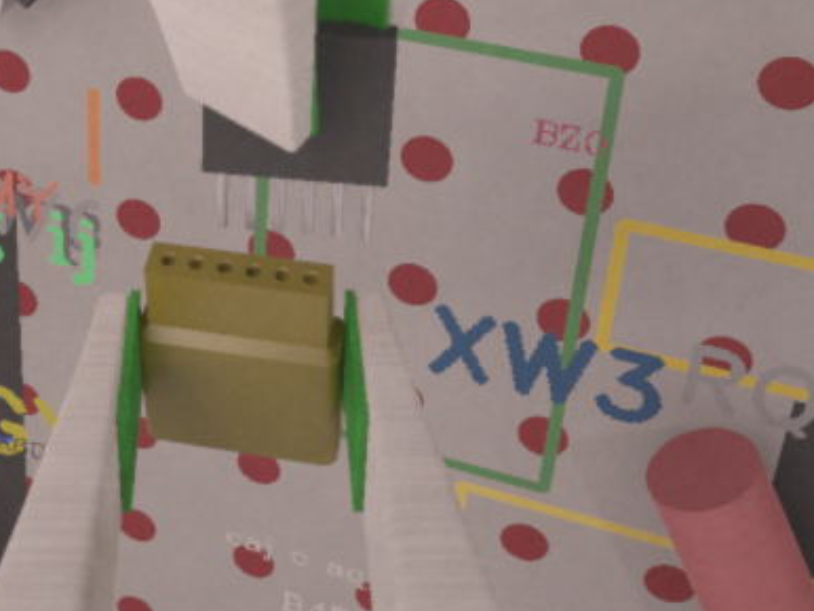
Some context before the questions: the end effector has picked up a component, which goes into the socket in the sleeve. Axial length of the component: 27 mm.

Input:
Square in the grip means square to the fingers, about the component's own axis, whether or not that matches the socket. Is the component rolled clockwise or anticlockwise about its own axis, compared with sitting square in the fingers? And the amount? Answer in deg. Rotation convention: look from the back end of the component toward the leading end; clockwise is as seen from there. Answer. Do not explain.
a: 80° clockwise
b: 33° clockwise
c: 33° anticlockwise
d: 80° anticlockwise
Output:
c
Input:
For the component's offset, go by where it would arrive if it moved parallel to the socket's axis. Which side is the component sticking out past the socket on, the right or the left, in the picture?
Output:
right
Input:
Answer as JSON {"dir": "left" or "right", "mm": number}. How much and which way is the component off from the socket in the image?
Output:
{"dir": "right", "mm": 7}
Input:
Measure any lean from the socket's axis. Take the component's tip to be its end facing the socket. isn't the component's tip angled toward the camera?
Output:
yes
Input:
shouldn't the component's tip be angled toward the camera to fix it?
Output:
no
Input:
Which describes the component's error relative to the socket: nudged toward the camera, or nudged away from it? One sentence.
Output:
It's nudged away from the camera.
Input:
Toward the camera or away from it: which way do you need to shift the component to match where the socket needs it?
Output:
Toward
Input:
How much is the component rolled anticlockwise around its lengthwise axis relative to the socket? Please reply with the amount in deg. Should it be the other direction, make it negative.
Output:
4
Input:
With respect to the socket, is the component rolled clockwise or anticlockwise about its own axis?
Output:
anticlockwise
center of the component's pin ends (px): (293, 231)
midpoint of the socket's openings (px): (238, 268)
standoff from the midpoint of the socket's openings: 2 mm
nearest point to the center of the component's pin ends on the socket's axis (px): (238, 255)
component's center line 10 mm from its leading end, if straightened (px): (292, 170)
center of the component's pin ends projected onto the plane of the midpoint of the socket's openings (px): (293, 244)
